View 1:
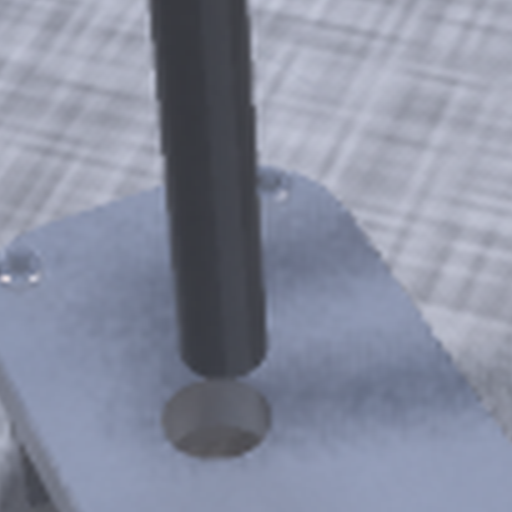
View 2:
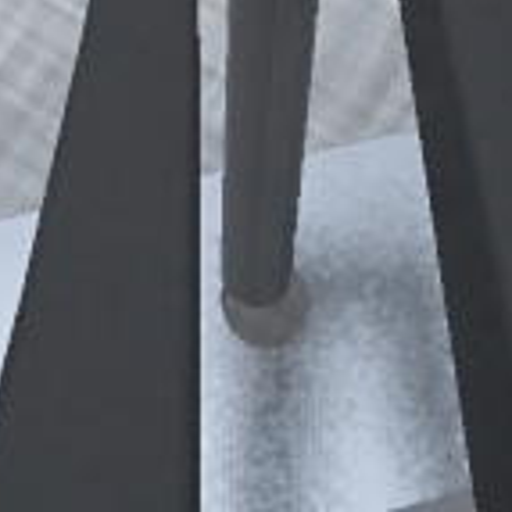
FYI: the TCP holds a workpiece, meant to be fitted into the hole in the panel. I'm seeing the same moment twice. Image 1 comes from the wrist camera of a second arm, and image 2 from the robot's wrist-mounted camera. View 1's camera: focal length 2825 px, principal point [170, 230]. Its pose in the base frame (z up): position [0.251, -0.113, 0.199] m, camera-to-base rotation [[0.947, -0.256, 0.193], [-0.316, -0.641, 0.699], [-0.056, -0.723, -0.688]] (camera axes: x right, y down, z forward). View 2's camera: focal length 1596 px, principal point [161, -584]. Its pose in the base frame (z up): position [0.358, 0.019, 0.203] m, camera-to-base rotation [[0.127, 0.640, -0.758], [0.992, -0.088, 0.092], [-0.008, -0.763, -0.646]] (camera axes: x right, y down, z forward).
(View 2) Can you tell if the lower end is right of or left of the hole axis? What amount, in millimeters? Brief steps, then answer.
Lower end at [256, 269], hole at [265, 300]
Gap along the axis ≈ 9.4 mm
Pushed straight in, it lands at [253, 307]
Its miss has a component of 11.2 px left
Scale that way ≈ 9.94 px/mm
Offset = 11.2 / 9.94 = 1.1 mm
Final answer: Left, 1.1 mm

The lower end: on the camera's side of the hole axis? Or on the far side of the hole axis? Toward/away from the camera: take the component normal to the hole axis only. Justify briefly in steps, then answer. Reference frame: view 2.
View 2: lower end at [256, 269], hole at [265, 300]
View 1: lower end at [223, 347], hole at [216, 418]
Let g be the gap along the axis, d the offset away from view 2's camera, and s the offset to the right in view 2
s ≈ -1.1 mm
In view 2 it looks 2.5 mm out along the axis: 0.36 g + 0.93 d + 0.01 s = 2.5
In view 1 it looks 5.5 mm out along the axis: 0.68 g - 0.02 d + 0.74 s = 5.5
Solving: g = 9.3 mm, d = -0.9 mm
Final answer: Camera's side
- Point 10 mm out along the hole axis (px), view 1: [211, 332]
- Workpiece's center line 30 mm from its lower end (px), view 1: [202, 56]
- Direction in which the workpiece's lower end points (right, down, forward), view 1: [0.06, 0.72, 0.69]
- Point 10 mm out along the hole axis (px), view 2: [268, 258]
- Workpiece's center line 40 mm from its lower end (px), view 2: [269, 59]
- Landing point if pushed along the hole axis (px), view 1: [228, 427]
